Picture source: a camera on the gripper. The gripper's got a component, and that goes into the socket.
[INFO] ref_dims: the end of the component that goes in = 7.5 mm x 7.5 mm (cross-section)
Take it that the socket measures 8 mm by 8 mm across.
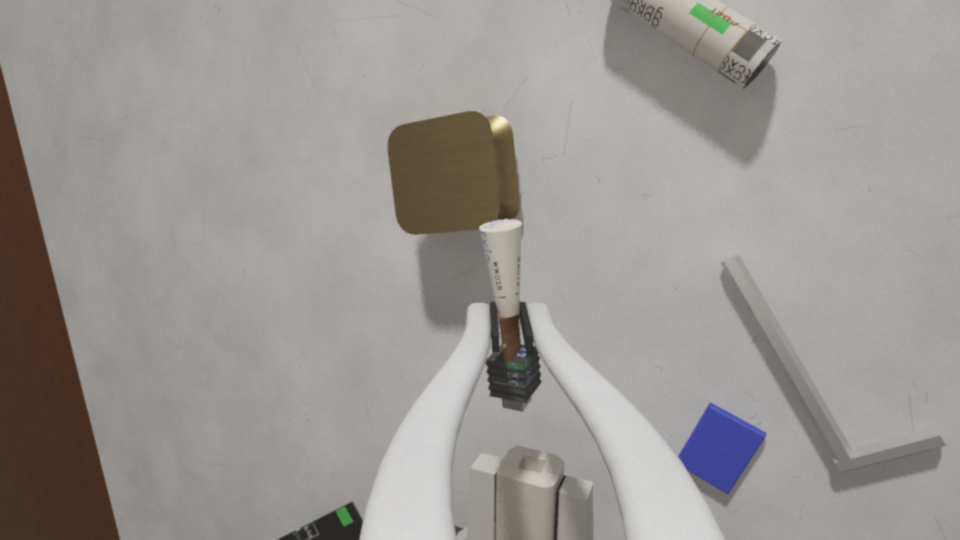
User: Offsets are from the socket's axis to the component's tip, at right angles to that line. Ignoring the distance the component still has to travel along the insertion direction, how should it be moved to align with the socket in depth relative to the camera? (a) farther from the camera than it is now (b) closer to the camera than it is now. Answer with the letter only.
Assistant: b

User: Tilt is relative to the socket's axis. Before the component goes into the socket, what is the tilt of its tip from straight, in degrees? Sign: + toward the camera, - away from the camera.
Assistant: -3.4°

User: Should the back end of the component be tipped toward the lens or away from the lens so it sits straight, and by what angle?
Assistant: Away from the lens, 3.4°

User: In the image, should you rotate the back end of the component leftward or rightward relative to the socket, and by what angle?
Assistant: Rightward, 5.6°

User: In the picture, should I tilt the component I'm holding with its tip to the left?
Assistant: Yes

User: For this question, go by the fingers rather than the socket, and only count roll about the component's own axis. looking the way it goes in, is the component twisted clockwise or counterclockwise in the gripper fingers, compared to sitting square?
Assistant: clockwise

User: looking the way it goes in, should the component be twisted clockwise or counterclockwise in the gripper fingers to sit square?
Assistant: counterclockwise

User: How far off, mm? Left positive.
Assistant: 5.4 mm

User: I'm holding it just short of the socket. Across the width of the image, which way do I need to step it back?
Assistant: To the right.
